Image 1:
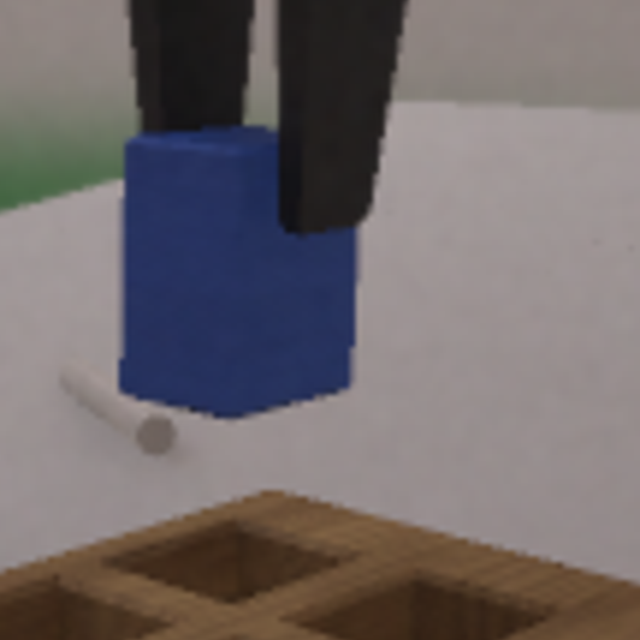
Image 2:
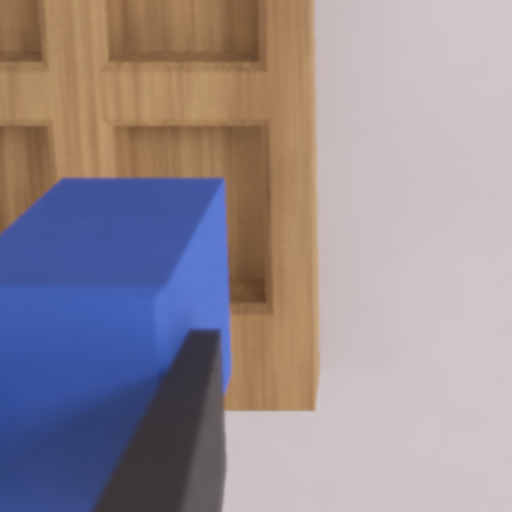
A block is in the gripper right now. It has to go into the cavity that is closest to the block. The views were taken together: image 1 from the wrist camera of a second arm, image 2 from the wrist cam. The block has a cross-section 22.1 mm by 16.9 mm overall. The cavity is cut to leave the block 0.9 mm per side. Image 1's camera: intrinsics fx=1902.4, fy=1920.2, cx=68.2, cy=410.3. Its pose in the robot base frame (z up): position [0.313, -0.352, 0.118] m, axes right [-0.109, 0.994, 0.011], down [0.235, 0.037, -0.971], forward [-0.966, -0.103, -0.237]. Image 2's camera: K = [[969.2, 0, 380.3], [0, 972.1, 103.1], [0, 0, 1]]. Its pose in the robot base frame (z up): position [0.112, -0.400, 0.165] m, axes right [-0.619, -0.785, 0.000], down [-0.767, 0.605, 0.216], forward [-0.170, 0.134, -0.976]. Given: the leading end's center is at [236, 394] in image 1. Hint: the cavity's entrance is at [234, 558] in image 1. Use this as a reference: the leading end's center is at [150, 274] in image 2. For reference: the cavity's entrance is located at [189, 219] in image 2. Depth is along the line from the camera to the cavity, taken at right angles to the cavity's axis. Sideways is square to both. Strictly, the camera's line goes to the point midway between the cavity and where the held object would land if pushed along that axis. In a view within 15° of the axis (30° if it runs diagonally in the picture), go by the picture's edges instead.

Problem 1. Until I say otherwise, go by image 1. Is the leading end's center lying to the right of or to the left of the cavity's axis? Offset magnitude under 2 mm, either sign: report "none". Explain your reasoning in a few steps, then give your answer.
Leading end at [236, 394], cavity at [234, 558]
Gap along the axis ≈ 20.1 mm
Pushed straight in, it lands at [231, 560]
Its miss has a component of 3.1 px to the left
Scale that way ≈ 8.4 px/mm
Offset = 3.1 / 8.4 = 0.4 mm
Answer: none

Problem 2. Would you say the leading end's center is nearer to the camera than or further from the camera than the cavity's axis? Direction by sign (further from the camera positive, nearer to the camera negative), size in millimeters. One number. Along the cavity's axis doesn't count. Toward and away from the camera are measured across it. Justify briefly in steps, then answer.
Image 1: leading end at [236, 394], cavity at [234, 558]
Image 2: leading end at [150, 274], cavity at [189, 219]
Let g be the gap along the axis, d the offset away from image 1's camera, and s the offset to the right in image 1
s ≈ -0.4 mm
In image 1 it looks 18.9 mm out along the axis: 0.95 g + 0.31 d = 18.9
In image 2 it looks -0.6 mm across the axis (right is positive): 0.94 d - 0.34 s = -0.6
Solving: g = 20.2 mm, d = -0.8 mm
Answer: -0.8

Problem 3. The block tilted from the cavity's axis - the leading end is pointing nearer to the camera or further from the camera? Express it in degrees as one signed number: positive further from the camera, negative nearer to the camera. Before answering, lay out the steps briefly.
If it were straight, the block would be seen about 77° from end-on
It's seen about 77° from end-on
Its rear end leans 77 - 77 = 0°
Answer: 0

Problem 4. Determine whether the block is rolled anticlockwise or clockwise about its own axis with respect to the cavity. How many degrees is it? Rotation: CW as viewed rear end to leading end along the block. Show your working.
Across its leading end, its midline runs from [186, 383] to [288, 406]
Matched to the cavity, that would run from [186, 383] to [288, 406]
So it's rolled about 0°
Answer: 0 deg

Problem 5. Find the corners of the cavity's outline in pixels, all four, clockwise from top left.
[108, 562], [237, 521], [357, 554], [230, 600]

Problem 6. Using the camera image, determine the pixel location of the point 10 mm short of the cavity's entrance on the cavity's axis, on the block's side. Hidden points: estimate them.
[237, 477]

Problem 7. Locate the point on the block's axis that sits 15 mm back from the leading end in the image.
[240, 266]

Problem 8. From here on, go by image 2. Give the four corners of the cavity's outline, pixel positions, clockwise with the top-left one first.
[110, 128], [260, 128], [265, 307], [121, 307]

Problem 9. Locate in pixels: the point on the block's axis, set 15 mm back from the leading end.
[112, 337]

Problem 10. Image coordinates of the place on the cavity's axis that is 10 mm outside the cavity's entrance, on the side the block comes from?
[172, 247]

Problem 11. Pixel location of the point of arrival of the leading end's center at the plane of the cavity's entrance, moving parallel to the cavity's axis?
[187, 213]
